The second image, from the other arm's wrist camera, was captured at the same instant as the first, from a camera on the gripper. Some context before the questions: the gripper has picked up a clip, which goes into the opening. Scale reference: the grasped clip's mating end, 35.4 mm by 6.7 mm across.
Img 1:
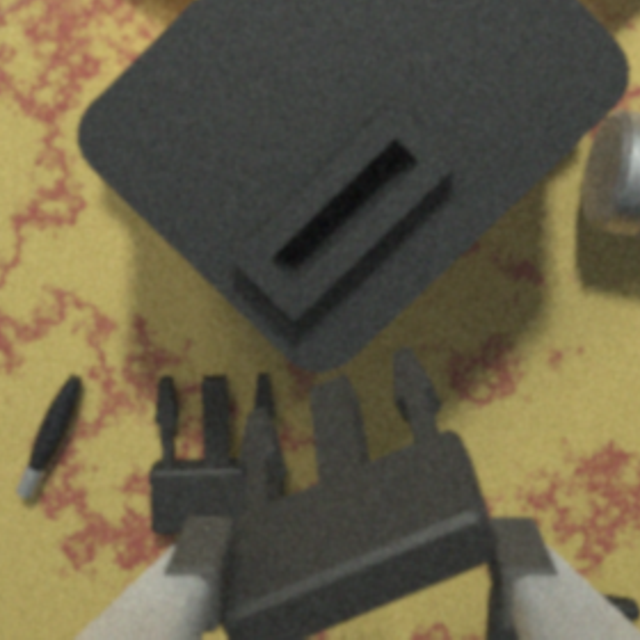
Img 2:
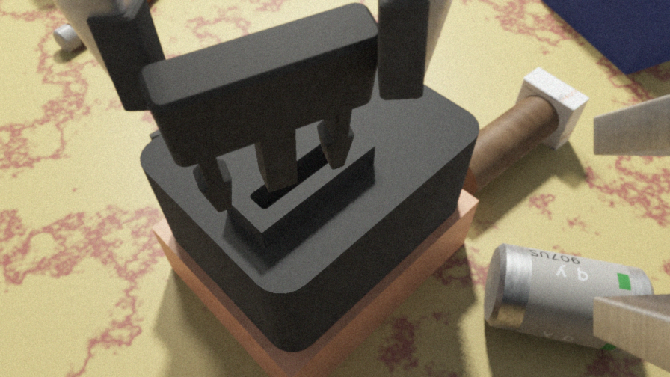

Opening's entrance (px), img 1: [344, 211]
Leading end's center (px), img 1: [334, 393]
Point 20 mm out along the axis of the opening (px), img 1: [348, 233]
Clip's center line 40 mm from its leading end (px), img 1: [357, 561]
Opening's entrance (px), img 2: [301, 169]
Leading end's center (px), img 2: [278, 176]
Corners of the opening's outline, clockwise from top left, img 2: [247, 196], [334, 133], [351, 145], [264, 210]
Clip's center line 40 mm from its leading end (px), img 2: [266, 72]
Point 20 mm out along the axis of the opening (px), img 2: [297, 124]
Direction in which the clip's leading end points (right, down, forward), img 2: [-0.05, 0.42, 0.91]
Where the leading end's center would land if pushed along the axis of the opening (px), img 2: [288, 243]
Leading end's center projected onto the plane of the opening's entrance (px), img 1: [331, 337]

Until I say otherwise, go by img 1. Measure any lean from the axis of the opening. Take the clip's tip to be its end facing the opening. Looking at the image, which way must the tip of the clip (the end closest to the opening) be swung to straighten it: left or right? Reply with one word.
right

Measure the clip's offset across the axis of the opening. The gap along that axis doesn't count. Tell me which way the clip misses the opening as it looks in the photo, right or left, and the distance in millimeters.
Left, 5.4 millimeters

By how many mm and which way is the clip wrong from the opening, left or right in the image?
5.4 mm left

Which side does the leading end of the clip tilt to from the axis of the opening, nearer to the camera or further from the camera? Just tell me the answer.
Nearer

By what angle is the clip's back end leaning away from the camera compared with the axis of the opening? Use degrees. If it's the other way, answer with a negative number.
13

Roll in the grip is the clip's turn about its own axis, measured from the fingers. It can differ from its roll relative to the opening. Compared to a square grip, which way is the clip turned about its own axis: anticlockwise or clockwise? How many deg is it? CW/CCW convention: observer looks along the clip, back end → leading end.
Anticlockwise, 23°

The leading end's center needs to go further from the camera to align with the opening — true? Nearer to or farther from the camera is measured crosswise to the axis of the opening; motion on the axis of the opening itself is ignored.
No

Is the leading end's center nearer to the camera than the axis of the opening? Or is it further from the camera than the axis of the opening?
Further

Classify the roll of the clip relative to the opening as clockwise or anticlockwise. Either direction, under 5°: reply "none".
Clockwise

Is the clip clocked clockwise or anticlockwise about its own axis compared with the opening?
Clockwise

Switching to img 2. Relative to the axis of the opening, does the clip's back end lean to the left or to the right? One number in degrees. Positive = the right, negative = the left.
1
